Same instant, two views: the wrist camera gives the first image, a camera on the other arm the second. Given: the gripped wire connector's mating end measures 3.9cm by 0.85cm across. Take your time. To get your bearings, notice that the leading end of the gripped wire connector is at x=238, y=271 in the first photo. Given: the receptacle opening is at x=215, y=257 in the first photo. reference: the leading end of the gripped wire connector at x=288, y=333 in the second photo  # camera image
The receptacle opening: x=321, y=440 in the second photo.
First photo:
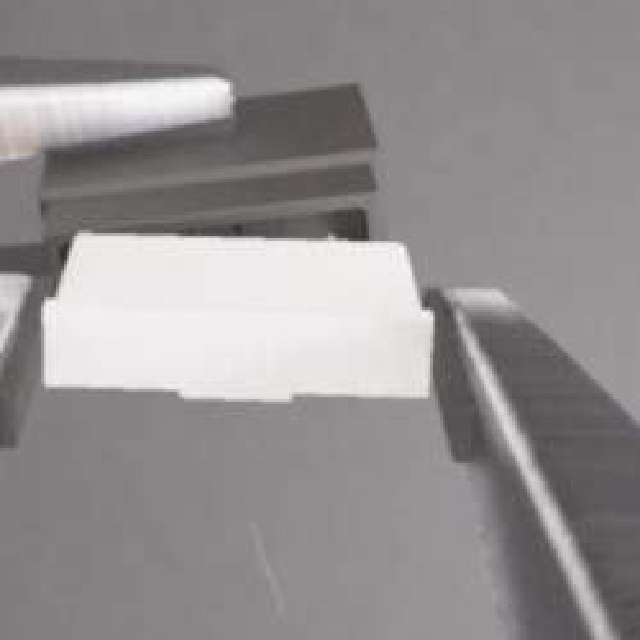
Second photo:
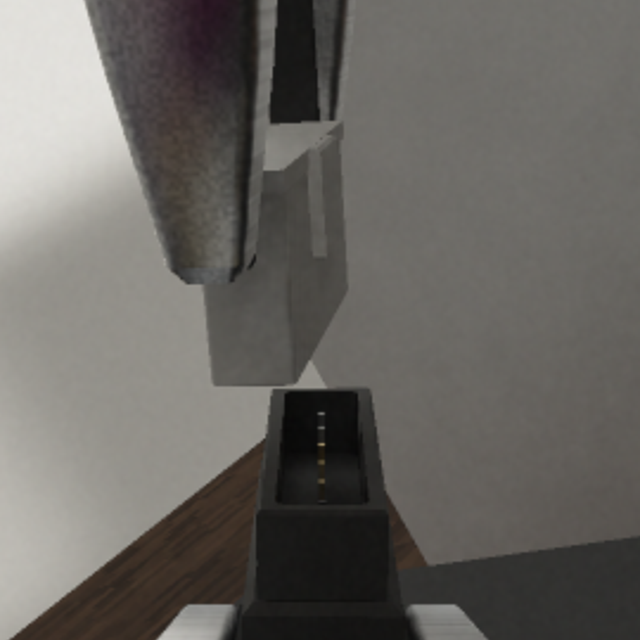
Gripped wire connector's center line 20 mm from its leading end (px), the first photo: x=236, y=350
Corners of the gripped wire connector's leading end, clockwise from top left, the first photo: x=75, y=233, x=404, y=243, x=400, y=308, x=75, y=298
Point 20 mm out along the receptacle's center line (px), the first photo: x=217, y=338
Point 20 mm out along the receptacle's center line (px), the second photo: x=321, y=259
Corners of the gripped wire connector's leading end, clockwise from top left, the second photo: x=281, y=293, x=349, y=291, x=297, y=386, x=210, y=387
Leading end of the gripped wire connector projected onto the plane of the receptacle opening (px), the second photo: x=289, y=431
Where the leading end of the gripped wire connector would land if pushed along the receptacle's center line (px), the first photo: x=236, y=229
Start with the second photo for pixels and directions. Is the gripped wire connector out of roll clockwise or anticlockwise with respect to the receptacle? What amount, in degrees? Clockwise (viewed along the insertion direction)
Clockwise, 9 deg
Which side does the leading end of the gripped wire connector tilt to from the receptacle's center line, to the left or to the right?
Right
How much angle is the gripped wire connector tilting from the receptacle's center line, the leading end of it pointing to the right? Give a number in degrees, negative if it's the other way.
+3
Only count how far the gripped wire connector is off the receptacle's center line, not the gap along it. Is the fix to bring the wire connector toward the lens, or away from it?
Toward the lens, 3.2 mm.
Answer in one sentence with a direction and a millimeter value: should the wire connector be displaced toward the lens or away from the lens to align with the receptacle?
It should be displaced 3.2 mm toward the lens.
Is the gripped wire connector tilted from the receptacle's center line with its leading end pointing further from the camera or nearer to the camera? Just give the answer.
Further
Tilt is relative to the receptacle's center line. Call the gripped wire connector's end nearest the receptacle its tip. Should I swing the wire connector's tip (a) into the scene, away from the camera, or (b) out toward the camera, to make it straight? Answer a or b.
b
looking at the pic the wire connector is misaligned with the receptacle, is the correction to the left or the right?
to the right
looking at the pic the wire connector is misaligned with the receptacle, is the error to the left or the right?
to the left
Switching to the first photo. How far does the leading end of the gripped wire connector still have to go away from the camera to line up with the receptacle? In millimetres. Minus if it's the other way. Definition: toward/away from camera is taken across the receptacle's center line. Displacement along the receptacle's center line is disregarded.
+3.9
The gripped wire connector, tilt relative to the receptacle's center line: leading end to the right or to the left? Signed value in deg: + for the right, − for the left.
+2
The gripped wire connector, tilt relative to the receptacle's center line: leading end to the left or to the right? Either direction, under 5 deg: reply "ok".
ok
